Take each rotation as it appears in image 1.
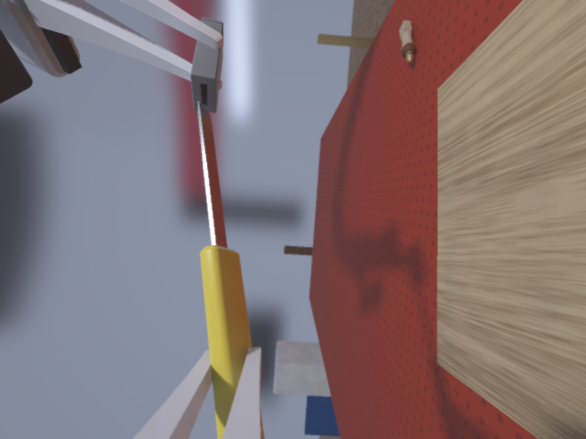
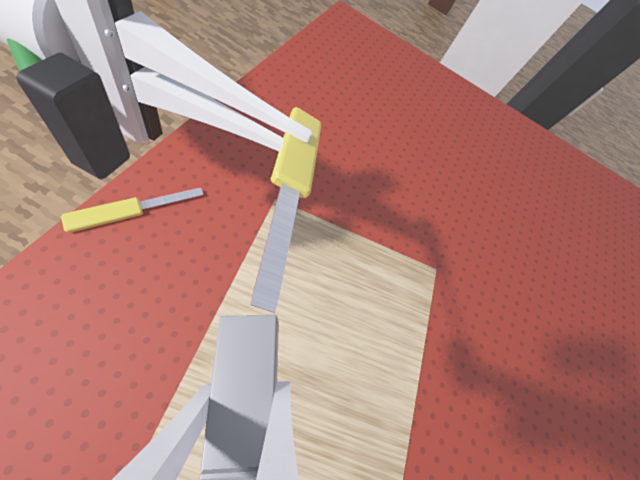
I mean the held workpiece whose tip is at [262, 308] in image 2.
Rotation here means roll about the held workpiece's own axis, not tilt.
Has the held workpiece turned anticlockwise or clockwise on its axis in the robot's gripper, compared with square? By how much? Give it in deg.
Anticlockwise, 15.1 degrees
